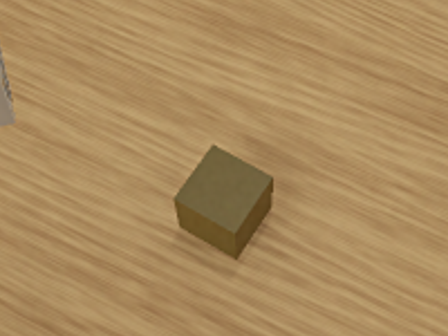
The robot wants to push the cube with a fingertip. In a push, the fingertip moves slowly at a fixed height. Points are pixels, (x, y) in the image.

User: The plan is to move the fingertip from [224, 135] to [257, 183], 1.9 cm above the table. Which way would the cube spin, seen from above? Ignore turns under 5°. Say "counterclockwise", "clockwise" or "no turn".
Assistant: clockwise
